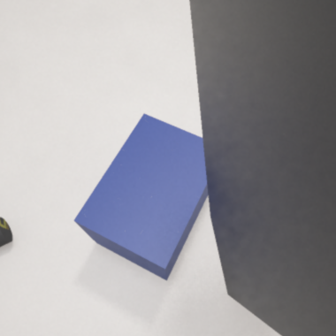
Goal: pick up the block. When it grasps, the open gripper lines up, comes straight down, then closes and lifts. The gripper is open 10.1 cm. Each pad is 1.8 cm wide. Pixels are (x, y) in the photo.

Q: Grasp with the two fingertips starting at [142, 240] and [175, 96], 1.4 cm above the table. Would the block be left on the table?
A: Yes
